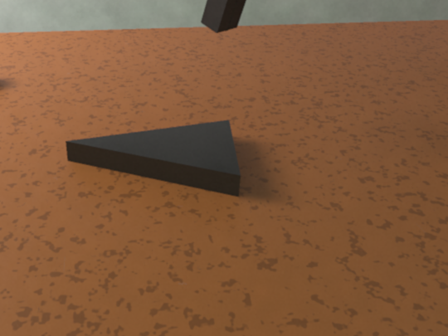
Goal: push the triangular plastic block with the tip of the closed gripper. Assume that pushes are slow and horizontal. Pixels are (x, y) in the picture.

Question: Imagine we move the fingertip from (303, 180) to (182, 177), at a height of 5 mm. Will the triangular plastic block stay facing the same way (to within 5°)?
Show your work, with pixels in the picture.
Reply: In the picture, it goes mostly left.
The center of mass is at (177, 153).
The push's line passes below the center of mass.
Pushing left, below the center of mass, turns it clockwise.
Answer: No.
